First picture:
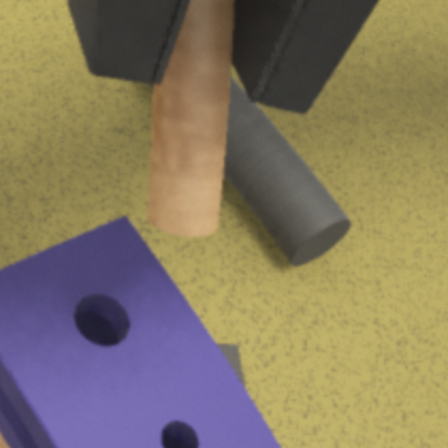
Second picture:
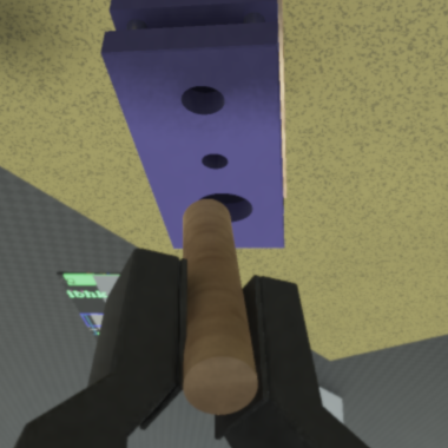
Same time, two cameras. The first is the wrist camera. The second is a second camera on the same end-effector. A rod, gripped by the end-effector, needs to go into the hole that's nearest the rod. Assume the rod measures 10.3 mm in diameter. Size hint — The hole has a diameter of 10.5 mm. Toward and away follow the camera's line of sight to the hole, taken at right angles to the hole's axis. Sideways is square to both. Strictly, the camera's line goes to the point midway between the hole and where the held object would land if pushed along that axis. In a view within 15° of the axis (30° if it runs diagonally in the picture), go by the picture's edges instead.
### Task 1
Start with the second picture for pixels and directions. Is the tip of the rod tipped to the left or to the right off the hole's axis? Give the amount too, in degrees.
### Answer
3° left

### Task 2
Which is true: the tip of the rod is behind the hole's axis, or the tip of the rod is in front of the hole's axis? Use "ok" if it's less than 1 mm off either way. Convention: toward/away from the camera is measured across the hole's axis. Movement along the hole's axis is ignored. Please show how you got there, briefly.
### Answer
The second picture: tip at (206, 220), hole at (202, 100)
The first picture: tip at (182, 221), hole at (102, 319)
Let g be the gap along the axis, d the offset away from the second picture's camera, and s the offset to the right in the second picture
s ≈ 2.7 mm
In the second picture it looks 25.1 mm out along the axis: 0.76 g + 0.65 d - 0.01 s = 25.1
In the first picture it looks 18.9 mm out along the axis: 0.53 g - 0.5 d + 0.69 s = 18.9
Solving: g = 32.6 mm, d = 0.5 mm
Answer: ok

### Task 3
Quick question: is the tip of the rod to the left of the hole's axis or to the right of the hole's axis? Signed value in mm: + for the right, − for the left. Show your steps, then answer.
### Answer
Tip at (206, 220), hole at (202, 100)
Gap along the axis ≈ 32.6 mm
Pushed straight in, it lands at (214, 103)
Its miss has a component of 11.2 px to the right
Scale that way ≈ 4.16 px/mm
Offset = 11.2 / 4.16 = 2.7 mm
Answer: 2.7

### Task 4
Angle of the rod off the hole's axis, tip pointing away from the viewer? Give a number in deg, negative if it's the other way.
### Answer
34
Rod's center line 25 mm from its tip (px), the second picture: (212, 284)
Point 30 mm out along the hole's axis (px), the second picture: (194, 208)
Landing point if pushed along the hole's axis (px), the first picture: (116, 319)
